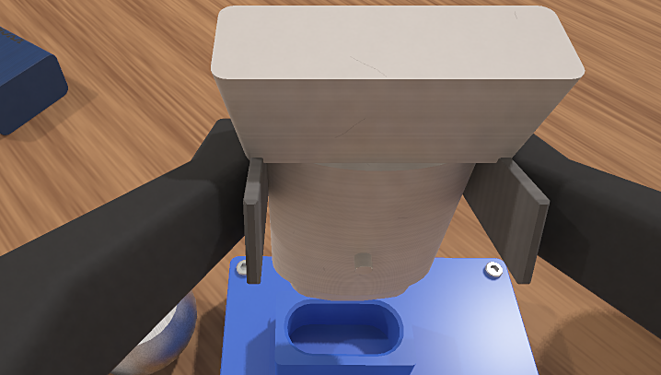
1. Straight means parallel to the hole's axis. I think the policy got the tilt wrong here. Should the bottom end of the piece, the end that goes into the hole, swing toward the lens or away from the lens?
toward
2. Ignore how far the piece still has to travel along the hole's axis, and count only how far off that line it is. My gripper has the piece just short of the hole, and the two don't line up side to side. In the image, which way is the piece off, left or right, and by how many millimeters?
Left, 1.3 mm
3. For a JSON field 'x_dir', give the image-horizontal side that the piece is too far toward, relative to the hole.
left
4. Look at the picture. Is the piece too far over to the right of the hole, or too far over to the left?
left
